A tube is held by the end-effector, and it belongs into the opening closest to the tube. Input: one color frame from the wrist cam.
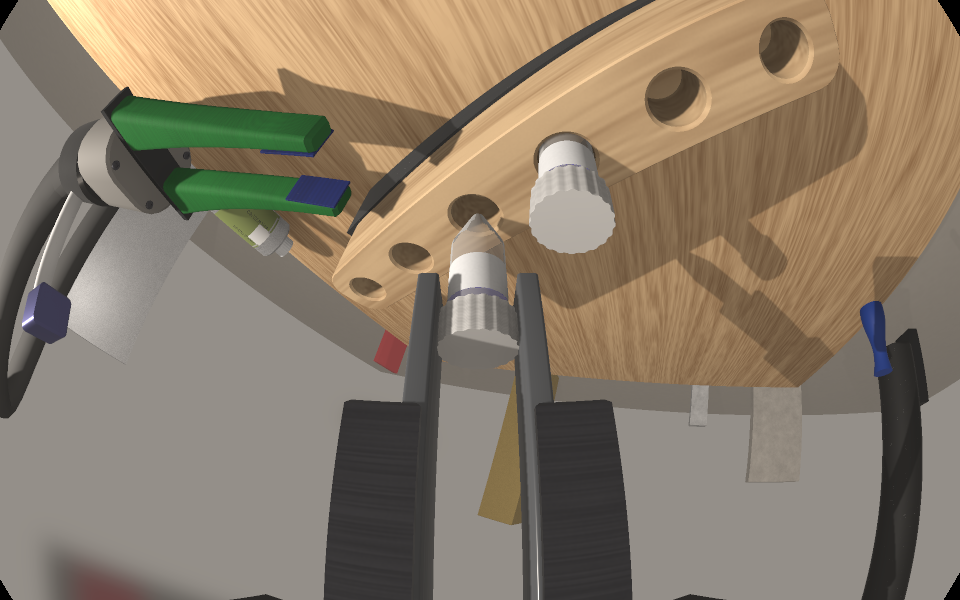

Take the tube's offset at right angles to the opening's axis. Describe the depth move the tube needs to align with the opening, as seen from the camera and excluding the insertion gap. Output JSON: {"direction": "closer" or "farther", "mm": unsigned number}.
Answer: {"direction": "farther", "mm": 1.4}
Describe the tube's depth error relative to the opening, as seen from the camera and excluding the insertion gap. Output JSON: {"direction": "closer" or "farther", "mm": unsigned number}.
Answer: {"direction": "closer", "mm": 1.4}
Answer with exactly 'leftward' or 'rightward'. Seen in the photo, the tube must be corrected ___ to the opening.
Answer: leftward
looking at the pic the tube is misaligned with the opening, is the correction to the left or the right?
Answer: to the left
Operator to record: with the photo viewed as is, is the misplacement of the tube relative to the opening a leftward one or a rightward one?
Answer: Rightward
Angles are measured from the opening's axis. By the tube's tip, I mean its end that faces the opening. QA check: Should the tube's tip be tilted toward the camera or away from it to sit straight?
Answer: The tip should be tilted 4° toward the camera.
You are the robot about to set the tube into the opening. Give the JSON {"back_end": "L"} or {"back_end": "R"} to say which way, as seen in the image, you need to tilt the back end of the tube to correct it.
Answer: {"back_end": "L"}
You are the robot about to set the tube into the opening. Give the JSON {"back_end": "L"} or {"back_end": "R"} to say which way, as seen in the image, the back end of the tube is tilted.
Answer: {"back_end": "R"}
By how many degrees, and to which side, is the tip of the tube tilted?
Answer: 7° to the left
